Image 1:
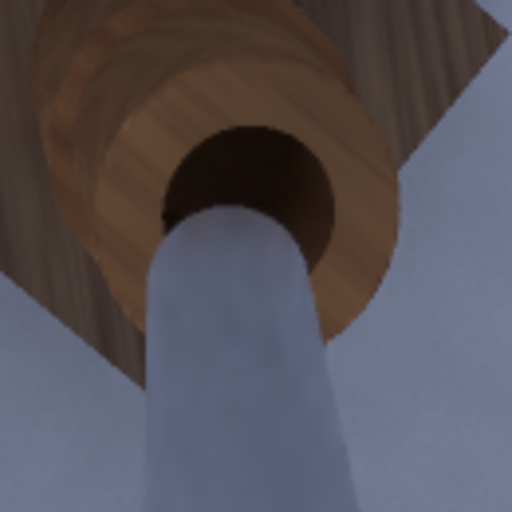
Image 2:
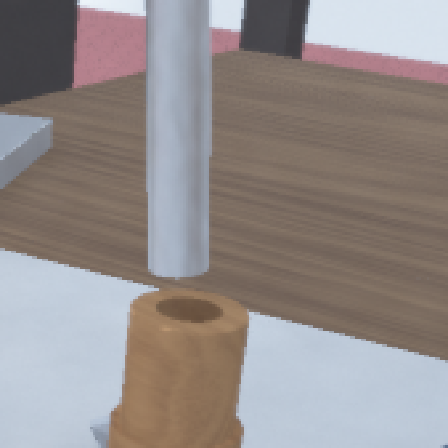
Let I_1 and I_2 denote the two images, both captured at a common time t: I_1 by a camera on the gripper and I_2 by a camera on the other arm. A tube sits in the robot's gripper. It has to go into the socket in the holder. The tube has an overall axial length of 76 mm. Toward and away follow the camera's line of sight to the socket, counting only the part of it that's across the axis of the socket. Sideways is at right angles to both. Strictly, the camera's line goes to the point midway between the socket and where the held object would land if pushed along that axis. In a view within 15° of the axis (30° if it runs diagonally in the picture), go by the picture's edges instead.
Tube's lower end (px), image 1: (227, 287)
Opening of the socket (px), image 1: (249, 213)
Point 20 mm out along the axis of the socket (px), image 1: (291, 286)
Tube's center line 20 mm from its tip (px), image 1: (237, 381)
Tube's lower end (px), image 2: (178, 267)
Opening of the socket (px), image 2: (189, 309)
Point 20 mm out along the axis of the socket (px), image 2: (200, 213)
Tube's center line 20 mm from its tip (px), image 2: (178, 167)
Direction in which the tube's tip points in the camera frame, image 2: [0.08, 0.88, 0.46]
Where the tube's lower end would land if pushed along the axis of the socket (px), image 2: (173, 313)
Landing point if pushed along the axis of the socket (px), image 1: (211, 252)
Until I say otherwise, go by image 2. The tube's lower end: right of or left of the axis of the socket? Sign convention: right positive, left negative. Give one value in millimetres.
-3
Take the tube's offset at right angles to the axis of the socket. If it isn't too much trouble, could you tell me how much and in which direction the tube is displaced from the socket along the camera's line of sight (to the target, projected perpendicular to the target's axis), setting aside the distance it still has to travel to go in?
3 mm toward the camera
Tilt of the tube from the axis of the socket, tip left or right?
Right
